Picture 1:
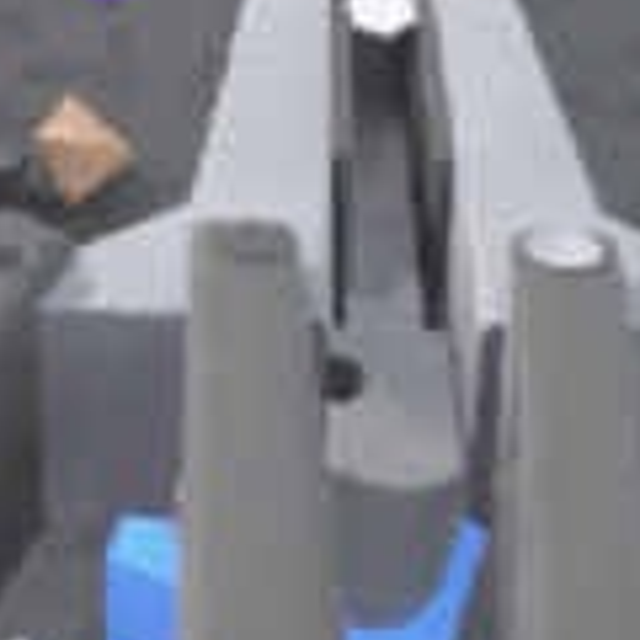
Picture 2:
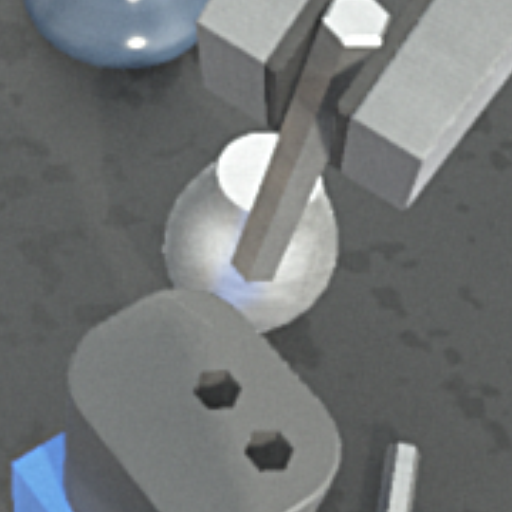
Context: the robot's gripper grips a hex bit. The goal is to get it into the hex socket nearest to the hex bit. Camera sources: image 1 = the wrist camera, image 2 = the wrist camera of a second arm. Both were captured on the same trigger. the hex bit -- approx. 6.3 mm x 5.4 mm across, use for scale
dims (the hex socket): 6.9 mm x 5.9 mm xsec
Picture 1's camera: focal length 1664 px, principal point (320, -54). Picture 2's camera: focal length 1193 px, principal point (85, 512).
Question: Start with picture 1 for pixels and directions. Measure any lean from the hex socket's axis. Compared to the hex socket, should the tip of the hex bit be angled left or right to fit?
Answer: Left.
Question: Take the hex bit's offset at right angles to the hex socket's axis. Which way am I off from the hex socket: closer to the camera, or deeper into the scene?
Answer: Closer to the camera.
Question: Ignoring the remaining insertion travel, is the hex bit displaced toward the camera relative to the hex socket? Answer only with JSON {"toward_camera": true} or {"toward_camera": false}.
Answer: {"toward_camera": true}
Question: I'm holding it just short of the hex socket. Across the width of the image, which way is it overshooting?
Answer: To the right.
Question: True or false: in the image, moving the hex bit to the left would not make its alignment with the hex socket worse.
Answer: True
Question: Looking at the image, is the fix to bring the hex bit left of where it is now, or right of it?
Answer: The fix is to bring it left.
